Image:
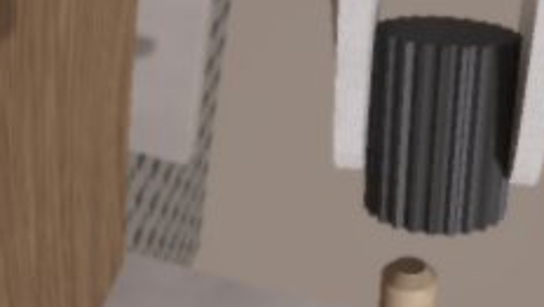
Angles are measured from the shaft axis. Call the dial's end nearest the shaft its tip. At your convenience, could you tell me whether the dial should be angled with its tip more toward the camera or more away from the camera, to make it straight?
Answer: Away
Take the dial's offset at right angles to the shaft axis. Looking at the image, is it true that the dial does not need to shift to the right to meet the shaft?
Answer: Yes
